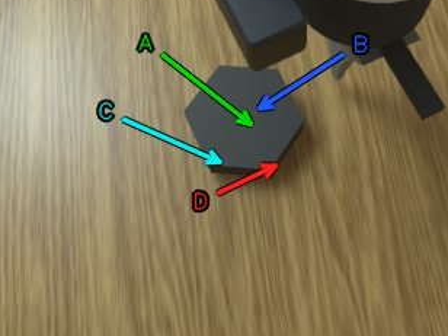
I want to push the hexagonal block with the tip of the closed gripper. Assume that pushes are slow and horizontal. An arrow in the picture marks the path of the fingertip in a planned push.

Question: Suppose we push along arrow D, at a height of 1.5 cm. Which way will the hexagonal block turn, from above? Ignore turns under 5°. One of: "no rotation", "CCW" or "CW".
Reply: CCW
